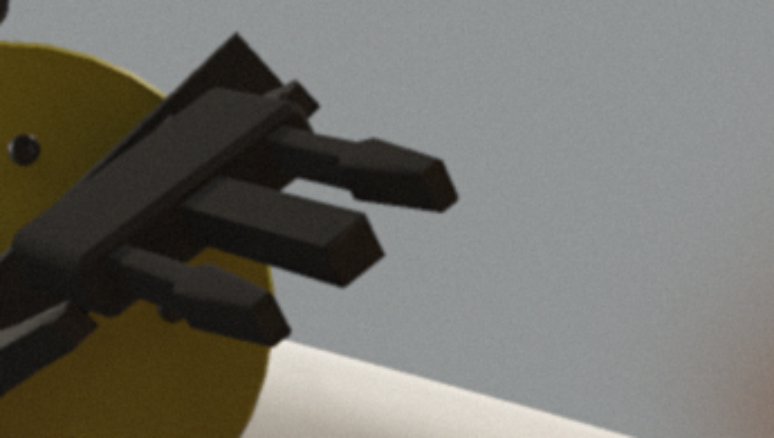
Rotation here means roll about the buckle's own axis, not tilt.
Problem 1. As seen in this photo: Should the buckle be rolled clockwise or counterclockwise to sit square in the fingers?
Counterclockwise
